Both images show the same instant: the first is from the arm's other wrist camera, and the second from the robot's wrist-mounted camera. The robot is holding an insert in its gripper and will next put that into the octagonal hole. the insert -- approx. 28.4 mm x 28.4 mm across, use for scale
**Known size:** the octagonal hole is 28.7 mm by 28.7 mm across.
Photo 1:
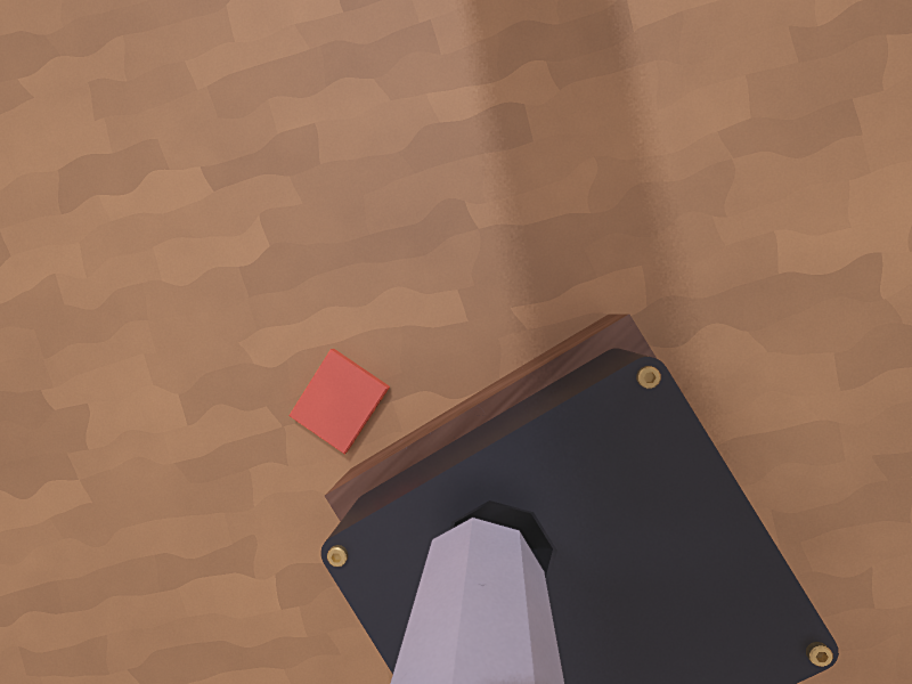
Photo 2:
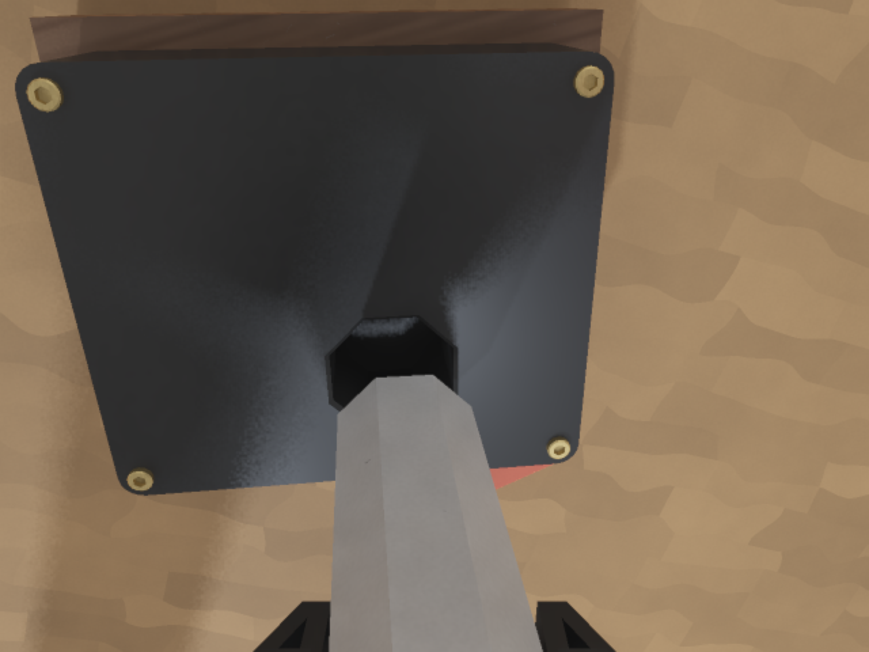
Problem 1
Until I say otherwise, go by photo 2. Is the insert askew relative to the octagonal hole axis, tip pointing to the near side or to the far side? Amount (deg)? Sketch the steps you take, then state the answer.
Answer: If it were straight, the insert would be seen about 35° from end-on
It's seen about 35° from end-on
Its tail end leans 35 - 35 = 0°
Answer: 0 degrees
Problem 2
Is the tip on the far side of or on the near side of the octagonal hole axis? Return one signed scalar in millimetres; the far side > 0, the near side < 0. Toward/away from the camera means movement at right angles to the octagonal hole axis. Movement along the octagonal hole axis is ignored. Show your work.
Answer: Photo 2: tip at (405, 433), octagonal hole at (393, 376)
Photo 1: tip at (481, 577), octagonal hole at (498, 556)
Let g be the gap along the axis, d the offset away from photo 2's camera, and s the offset to the right in photo 2
s ≈ 1.3 mm
In photo 2 it looks 12.5 mm out along the axis: 0.5 g + 0.87 d - 0.01 s = 12.5
In photo 1 it looks 4.7 mm out along the axis: 0.5 g - 0.71 d + 0.49 s = 4.7
Solving: g = 15.7 mm, d = 5.3 mm
Answer: 5.3
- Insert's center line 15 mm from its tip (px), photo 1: (479, 620)
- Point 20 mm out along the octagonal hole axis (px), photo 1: (499, 604)
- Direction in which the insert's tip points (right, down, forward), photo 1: [0.09, -0.06, 0.99]
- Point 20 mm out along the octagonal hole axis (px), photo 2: (398, 424)
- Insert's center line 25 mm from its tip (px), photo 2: (415, 511)
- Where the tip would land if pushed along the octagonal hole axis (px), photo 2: (401, 395)
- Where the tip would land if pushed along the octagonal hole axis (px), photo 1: (483, 543)
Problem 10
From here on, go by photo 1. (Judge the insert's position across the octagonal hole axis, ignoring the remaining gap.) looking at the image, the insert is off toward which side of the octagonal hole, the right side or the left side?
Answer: the left side
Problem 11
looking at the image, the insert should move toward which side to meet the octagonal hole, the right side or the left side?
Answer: the right side
